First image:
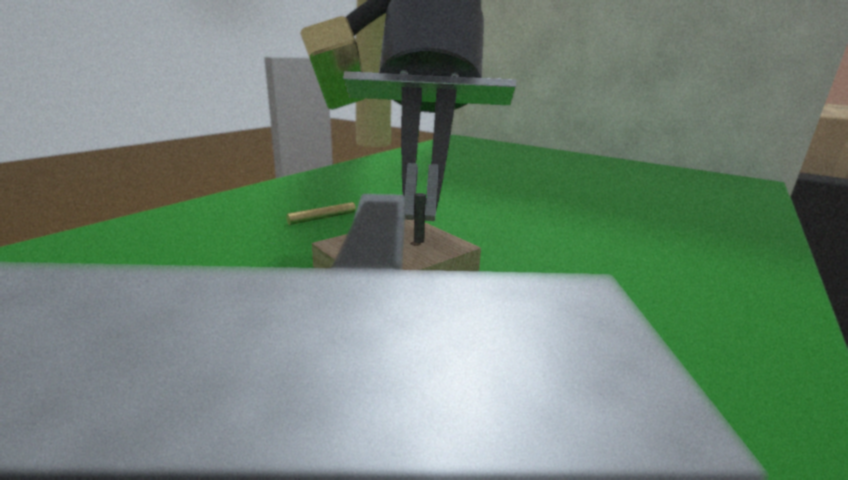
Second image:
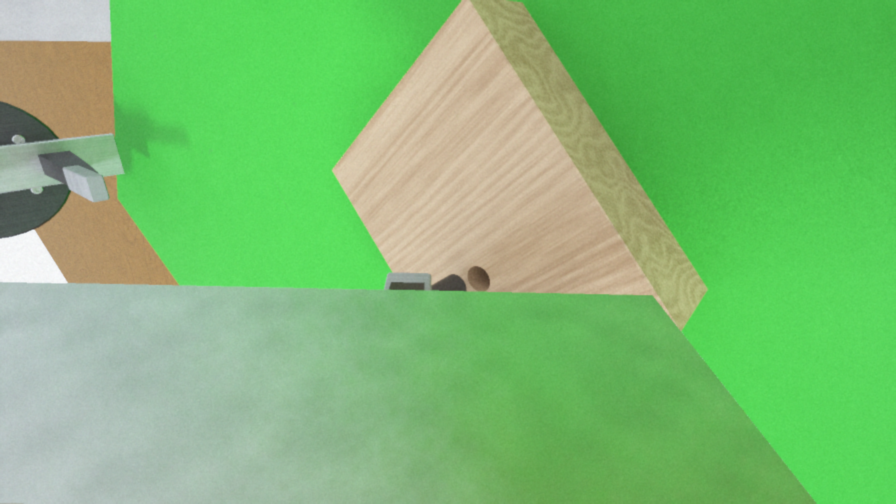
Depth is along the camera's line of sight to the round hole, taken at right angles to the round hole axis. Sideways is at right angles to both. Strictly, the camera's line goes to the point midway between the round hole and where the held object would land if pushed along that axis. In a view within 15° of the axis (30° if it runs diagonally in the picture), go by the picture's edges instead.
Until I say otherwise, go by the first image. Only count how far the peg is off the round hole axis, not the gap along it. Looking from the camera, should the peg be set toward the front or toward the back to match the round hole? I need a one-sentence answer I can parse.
It should be set toward the back.
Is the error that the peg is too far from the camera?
No
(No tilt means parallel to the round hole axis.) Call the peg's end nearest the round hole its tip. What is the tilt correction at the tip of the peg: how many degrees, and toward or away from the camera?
2° away from the camera
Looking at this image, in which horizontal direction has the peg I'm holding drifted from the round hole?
To the right.
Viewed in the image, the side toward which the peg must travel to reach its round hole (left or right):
Left
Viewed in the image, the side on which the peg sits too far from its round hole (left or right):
Right
